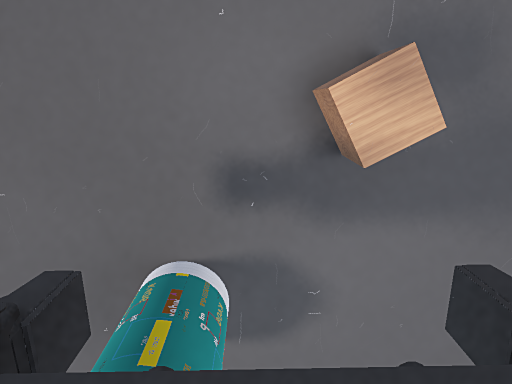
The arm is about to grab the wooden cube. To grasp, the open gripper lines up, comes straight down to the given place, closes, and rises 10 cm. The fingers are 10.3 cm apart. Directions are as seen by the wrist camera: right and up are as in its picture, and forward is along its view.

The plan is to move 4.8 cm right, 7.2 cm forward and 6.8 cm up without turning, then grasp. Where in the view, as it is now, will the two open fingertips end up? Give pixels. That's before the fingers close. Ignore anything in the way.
[257, 118] and [464, 116]

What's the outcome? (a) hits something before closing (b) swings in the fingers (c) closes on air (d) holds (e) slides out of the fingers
d

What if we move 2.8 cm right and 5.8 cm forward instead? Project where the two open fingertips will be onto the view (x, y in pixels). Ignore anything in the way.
[212, 261] and [438, 258]

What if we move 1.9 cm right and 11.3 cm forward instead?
[208, 243] and [375, 240]

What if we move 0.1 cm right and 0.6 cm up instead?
[90, 281] and [451, 276]
